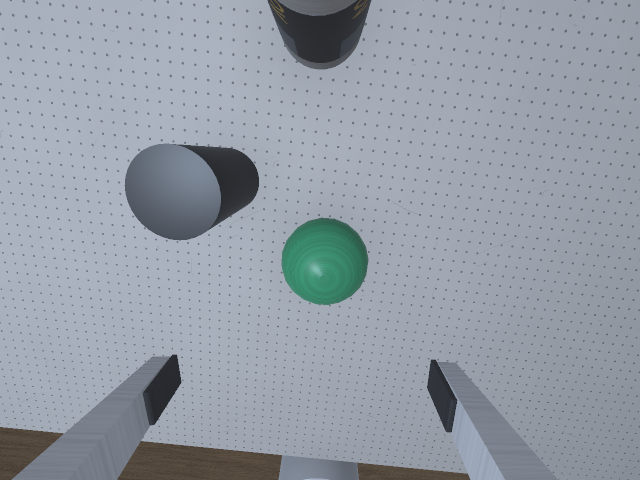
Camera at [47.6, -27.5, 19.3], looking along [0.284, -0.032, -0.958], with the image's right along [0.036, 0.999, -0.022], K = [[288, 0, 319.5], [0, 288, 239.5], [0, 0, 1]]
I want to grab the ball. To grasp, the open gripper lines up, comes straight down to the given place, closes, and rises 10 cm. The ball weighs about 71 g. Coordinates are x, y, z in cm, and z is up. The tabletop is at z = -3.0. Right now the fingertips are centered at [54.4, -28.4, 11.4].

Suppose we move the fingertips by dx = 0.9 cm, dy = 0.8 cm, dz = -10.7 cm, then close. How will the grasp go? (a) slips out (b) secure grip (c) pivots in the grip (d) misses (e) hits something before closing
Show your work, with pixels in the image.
Open fingertips: [268, 269] and [386, 271]
Their height above the table: 3.7 cm
Way in: clear.
The fingers overlap it by 2.4 cm from their tips.
Width at the pads: 5.8 cm
Once gripped, the pads press on it about 10° from head-on.
Weight: about 71 g
Center of mass: [324, 261], 0.4 cm horizontally from the middle of where it's gripped
The pads can hold that.
Answer: b

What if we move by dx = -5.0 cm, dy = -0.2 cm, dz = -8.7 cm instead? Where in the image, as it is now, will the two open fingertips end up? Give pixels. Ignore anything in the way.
[236, 187] and [379, 189]
